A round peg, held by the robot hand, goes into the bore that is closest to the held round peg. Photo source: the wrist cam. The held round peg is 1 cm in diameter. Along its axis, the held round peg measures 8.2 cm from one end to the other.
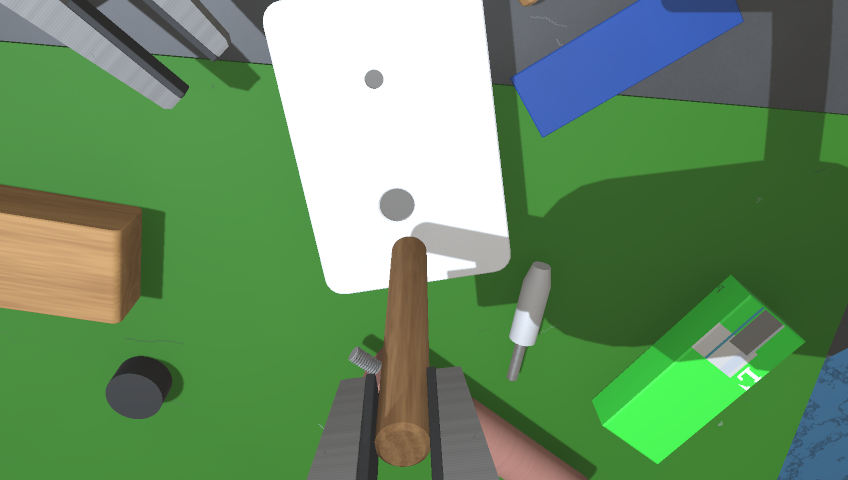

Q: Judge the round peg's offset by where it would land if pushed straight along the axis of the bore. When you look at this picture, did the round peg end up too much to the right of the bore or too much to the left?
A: right

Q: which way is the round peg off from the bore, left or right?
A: right

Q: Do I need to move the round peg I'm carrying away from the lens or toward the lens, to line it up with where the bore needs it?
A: I need to move it toward the lens.

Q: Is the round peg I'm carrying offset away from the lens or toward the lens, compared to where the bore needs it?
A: It's offset away from the lens.

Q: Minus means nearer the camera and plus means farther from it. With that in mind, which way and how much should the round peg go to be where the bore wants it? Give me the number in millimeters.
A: -9.2 mm
